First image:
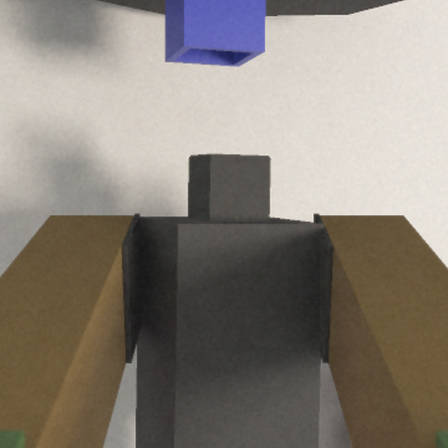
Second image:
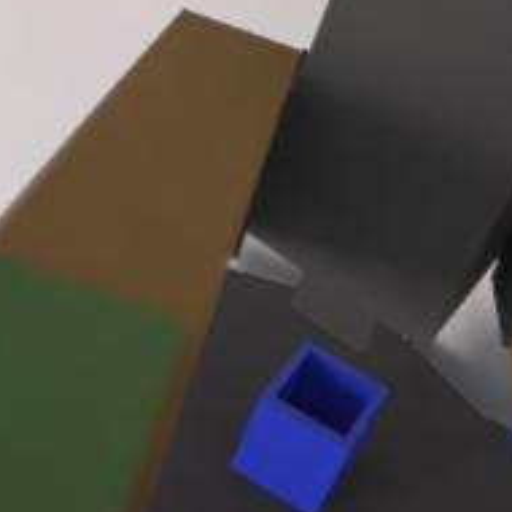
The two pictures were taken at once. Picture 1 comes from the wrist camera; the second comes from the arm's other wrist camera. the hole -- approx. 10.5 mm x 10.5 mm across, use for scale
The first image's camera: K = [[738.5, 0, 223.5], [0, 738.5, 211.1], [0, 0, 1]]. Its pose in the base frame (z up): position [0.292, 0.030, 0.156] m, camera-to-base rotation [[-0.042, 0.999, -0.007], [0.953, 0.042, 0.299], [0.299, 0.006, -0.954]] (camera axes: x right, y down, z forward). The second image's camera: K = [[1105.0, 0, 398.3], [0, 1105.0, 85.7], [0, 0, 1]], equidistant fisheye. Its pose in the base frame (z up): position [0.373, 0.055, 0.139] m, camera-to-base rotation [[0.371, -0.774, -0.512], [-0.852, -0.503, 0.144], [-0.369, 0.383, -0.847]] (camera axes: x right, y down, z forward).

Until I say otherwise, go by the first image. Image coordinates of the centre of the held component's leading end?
[228, 155]
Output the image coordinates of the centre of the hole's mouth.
[213, 57]
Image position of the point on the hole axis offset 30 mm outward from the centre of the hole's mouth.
[212, 239]
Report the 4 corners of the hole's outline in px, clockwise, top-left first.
[174, 60], [190, 48], [254, 52], [233, 64]
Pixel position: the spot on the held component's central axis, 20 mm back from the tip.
[226, 277]
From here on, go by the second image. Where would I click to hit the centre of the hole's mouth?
[326, 393]
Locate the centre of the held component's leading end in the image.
[344, 310]
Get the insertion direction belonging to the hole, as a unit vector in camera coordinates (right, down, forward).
[-0.34, 0.79, 0.51]
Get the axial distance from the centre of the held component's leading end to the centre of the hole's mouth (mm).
16.3 mm
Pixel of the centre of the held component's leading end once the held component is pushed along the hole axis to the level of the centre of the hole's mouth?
[305, 393]
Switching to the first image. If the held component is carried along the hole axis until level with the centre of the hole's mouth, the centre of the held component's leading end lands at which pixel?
[229, 55]
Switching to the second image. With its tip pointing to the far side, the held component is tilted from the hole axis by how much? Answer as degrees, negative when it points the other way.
-2
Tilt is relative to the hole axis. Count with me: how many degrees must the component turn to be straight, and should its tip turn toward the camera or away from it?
2 degrees, away from the camera.
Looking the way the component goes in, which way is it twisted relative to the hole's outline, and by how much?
Clockwise, 5°
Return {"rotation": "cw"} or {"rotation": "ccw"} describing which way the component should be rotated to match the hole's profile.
{"rotation": "ccw"}
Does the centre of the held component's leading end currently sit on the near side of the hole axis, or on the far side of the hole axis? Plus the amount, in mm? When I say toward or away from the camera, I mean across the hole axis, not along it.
near side, 1.7 mm
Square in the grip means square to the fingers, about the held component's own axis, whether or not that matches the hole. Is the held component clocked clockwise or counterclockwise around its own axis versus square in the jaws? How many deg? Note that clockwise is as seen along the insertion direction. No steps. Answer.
clockwise, 22 deg
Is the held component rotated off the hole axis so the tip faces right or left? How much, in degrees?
0 deg
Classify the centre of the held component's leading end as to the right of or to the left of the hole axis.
left
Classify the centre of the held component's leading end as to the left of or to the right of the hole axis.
left
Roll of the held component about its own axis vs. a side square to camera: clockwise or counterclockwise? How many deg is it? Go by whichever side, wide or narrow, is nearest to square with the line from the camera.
clockwise, 12 deg
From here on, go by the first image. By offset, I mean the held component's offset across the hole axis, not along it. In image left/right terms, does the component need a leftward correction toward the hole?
Yes
